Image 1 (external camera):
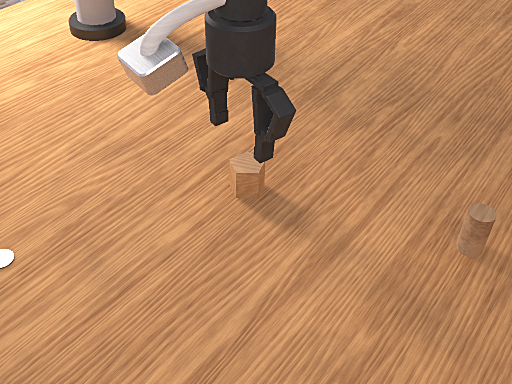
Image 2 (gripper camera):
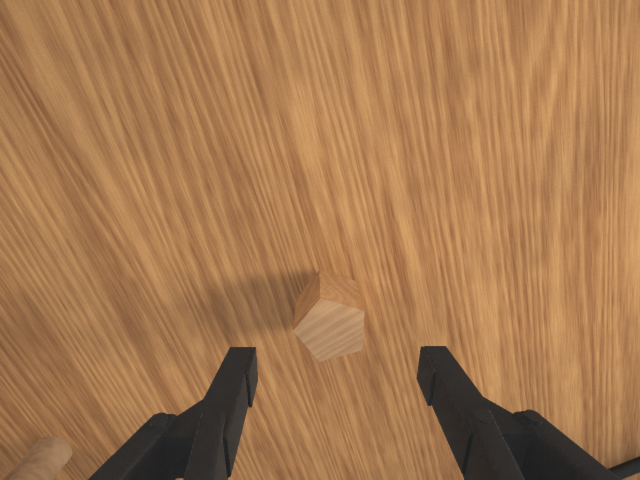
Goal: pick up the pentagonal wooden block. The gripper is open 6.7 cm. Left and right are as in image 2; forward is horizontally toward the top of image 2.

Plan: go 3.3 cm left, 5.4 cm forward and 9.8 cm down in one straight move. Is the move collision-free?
No
